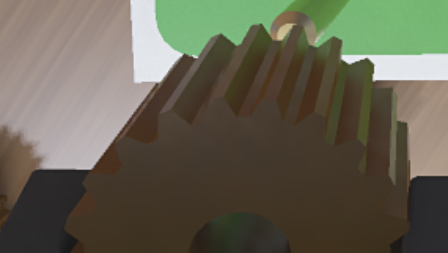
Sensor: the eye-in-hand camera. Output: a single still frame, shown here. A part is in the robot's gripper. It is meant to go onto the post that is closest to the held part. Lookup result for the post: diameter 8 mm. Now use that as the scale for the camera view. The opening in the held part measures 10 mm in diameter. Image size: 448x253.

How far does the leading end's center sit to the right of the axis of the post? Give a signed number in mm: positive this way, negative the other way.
8.1
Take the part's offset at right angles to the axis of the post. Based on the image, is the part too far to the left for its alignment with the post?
No
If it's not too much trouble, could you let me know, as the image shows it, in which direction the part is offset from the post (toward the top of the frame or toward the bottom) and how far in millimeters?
Toward the bottom of the frame, 3.6 mm
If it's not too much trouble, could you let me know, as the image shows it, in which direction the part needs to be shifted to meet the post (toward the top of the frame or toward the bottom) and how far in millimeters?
Toward the top of the frame, 3.6 mm
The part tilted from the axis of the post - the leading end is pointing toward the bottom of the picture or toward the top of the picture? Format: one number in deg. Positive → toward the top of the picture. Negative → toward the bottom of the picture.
2.9
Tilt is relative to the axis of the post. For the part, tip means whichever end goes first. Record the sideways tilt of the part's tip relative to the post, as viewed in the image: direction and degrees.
Left, 6.7°
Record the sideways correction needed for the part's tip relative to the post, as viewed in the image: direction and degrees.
Right, 6.7°
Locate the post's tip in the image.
x=290, y=36
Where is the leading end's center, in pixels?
x=274, y=154
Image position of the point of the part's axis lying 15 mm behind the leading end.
x=253, y=216
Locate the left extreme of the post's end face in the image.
x=277, y=36
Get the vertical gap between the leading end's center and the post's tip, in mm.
41.1
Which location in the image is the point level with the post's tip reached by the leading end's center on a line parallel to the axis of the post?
x=338, y=57
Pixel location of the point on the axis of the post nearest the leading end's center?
x=208, y=125
